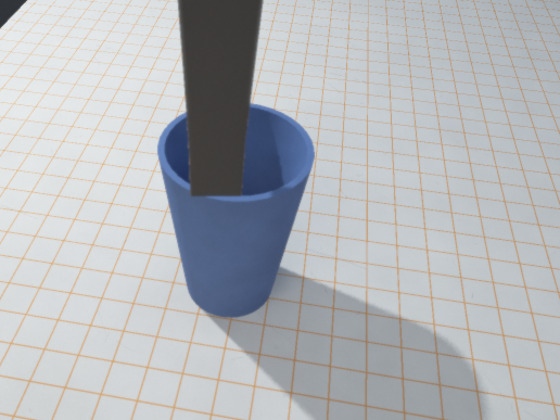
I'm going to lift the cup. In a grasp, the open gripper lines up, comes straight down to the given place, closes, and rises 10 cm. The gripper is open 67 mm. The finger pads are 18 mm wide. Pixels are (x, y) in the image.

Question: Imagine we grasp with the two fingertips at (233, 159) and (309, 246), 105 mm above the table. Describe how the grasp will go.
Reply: It's held firmly, and lifts cleanly.
